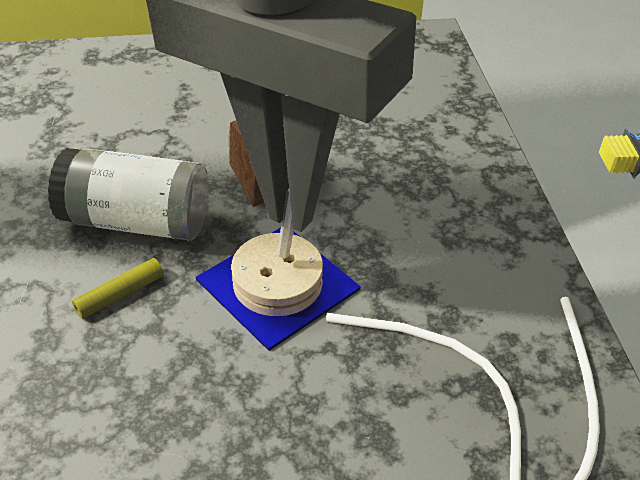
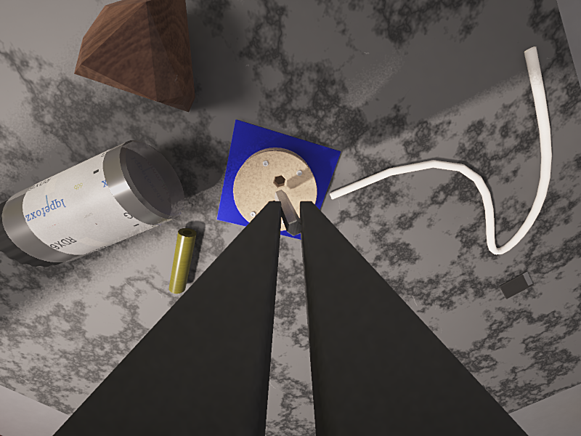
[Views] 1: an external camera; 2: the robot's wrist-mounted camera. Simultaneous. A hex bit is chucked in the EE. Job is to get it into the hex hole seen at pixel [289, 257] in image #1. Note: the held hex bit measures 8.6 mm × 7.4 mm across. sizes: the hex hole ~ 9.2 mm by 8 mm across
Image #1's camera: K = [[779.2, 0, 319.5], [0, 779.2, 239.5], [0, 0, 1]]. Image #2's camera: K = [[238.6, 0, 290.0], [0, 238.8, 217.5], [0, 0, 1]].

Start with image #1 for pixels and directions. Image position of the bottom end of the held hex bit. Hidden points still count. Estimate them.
(283, 254)
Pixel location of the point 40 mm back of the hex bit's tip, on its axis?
(290, 212)
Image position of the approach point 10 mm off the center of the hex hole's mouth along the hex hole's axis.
(289, 247)
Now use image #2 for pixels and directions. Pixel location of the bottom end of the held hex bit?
(280, 195)
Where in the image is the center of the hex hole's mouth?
(280, 181)
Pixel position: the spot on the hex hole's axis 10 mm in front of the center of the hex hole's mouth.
(279, 185)
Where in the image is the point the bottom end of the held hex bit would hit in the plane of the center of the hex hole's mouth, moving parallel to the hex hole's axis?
(280, 190)
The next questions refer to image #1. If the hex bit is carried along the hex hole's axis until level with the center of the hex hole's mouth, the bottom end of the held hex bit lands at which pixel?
(283, 264)
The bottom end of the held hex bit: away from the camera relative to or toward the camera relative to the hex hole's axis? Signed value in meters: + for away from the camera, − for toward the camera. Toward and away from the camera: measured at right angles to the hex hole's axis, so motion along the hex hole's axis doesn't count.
-0.0060
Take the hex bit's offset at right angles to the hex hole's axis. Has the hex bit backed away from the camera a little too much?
No
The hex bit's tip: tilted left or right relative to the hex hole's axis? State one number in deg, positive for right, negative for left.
-7
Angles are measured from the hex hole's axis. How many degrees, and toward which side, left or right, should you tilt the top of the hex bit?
7 degrees, left
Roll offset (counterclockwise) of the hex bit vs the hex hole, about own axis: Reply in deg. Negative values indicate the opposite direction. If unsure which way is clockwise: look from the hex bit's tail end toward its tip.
6
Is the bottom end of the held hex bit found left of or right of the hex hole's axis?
left
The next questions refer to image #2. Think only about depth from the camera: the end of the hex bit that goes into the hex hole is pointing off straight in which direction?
Away from the camera
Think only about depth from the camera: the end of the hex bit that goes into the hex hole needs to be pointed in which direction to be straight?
Toward the camera
